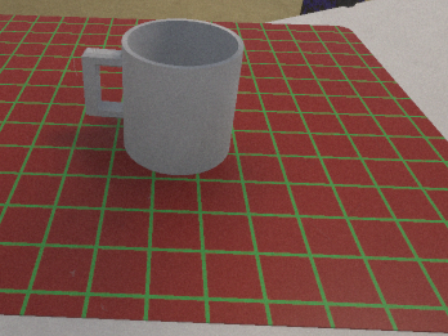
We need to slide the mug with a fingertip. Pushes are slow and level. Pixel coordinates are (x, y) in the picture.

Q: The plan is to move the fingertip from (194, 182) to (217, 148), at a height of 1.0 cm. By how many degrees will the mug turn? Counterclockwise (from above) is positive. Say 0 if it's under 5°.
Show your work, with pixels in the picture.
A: In the picture, it goes mostly up.
The center of mass is at (170, 101). Projected to the push's height, it's at (169, 129).
The push's line passes right of the center of mass.
Pushing up, right of the center of mass, turns it counterclockwise.
Answer: 21
